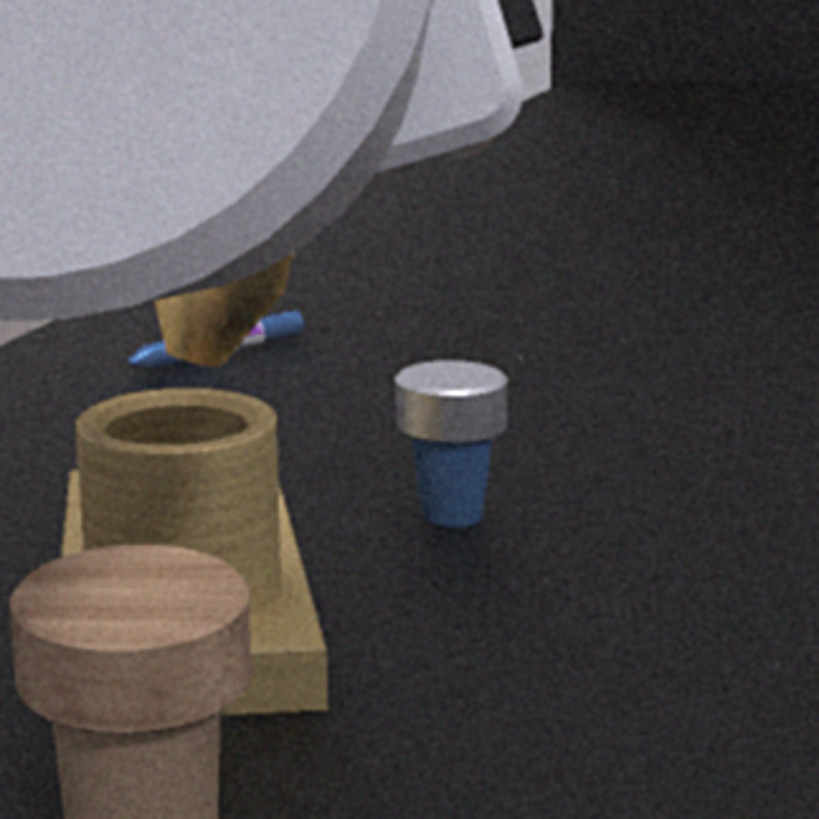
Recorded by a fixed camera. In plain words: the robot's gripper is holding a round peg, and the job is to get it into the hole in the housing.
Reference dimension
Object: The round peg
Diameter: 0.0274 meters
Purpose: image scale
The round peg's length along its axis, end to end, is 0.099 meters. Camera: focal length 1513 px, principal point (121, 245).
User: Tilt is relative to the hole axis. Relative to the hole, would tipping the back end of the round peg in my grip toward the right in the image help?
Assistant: No
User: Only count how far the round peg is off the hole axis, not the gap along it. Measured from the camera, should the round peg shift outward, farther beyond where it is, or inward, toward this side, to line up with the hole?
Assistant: Outward
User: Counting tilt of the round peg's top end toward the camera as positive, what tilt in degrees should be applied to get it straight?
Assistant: 9.2°
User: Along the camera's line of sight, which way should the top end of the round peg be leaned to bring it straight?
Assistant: Toward the camera
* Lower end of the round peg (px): (194, 359)
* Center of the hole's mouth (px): (175, 417)
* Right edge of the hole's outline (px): (247, 415)
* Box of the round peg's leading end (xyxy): [167, 352, 221, 366]
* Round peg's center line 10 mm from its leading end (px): (206, 309)
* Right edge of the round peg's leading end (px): (221, 366)
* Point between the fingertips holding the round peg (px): (254, 128)
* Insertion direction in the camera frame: [0.05, 0.98, 0.20]
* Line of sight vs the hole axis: 71.9°
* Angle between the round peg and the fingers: 89.3°
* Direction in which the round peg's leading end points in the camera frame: [-0.23, 0.97, 0.05]
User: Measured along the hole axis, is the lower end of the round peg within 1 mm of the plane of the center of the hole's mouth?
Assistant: No
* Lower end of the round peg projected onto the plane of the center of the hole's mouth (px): (197, 426)
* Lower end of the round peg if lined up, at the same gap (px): (172, 352)
